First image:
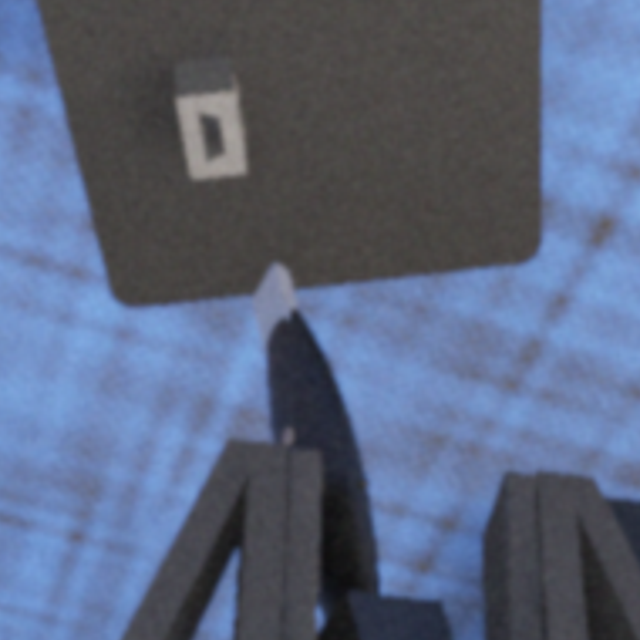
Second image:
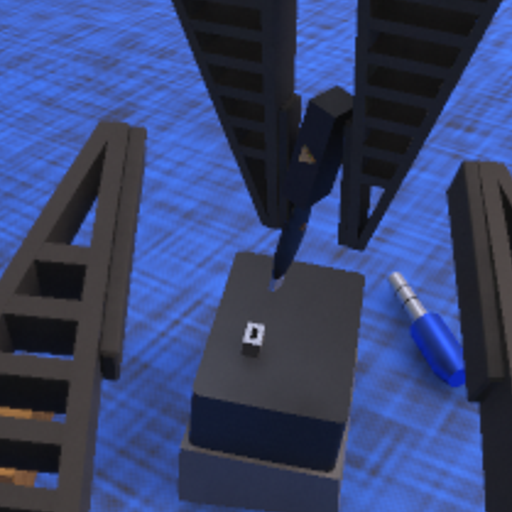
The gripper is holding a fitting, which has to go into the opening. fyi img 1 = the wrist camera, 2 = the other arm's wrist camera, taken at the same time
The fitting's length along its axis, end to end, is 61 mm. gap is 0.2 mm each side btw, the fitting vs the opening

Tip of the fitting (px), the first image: [270, 282]
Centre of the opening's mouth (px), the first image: [212, 136]
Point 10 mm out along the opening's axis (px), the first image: [216, 209]
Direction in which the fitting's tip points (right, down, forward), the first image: [-0.23, -0.82, 0.52]
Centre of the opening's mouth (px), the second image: [254, 333]
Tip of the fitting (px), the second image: [275, 287]
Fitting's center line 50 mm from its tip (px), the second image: [323, 139]
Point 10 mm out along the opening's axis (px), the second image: [257, 306]
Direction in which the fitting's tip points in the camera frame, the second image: [-0.24, 0.71, 0.66]
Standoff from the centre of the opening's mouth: 18.4 mm
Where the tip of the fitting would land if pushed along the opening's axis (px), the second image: [267, 338]
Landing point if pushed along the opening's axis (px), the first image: [259, 142]
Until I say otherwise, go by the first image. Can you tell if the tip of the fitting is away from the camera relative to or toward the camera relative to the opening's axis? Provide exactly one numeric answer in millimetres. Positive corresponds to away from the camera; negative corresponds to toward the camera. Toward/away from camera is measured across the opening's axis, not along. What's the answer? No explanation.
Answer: 0.8
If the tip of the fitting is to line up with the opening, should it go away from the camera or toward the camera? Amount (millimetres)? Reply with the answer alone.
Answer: Toward, 0.8 mm
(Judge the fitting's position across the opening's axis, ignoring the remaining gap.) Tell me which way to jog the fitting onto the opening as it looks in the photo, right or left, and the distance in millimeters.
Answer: Left, 4.0 millimeters
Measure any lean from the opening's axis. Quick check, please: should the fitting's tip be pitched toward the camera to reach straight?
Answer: No
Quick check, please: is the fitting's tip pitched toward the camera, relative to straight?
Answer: Yes
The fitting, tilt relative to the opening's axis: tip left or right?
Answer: Left
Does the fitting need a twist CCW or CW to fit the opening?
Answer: It needs a 31° twist CCW.
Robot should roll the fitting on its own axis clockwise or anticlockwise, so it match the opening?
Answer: anticlockwise
